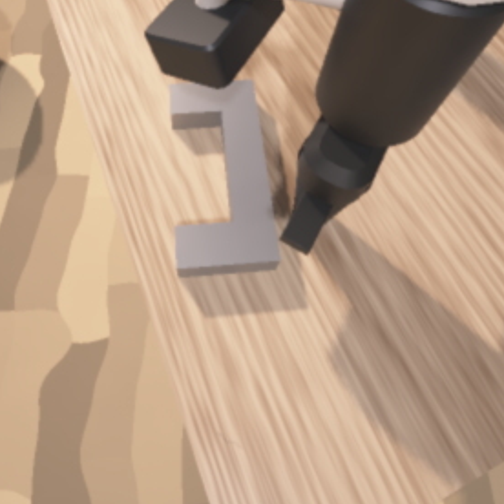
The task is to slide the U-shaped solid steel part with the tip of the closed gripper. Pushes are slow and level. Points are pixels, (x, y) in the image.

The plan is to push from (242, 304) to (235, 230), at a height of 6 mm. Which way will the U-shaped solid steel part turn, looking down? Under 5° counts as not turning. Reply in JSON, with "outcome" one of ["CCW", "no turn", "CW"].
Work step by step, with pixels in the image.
In the image, it goes mostly up.
The center of mass is at (229, 169).
The push's line passes through the center of mass.
Pushing up, through the center of mass, slides it with almost no turn.
Answer: {"outcome": "no turn"}
